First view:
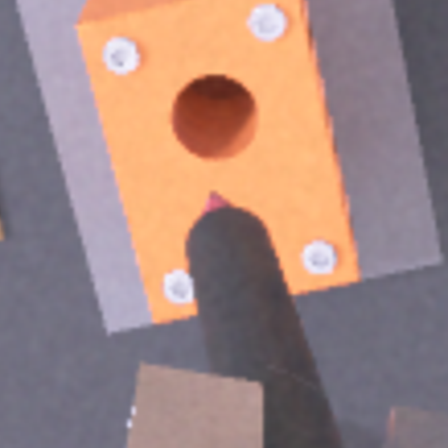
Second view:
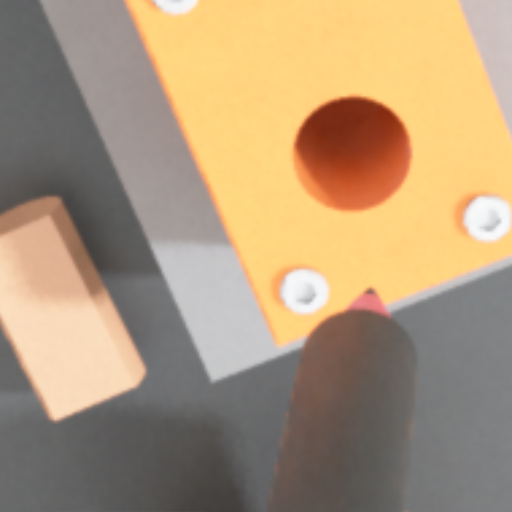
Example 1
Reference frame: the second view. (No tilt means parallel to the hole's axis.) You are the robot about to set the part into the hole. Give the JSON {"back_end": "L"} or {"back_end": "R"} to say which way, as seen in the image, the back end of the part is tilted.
{"back_end": "L"}
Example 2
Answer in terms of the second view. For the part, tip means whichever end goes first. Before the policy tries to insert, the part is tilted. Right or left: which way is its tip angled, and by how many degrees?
Right, 6 degrees
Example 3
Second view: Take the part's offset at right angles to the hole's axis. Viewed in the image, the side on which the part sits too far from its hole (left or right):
Left
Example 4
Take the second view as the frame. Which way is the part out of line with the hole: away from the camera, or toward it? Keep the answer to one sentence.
It is out of line away from the camera.
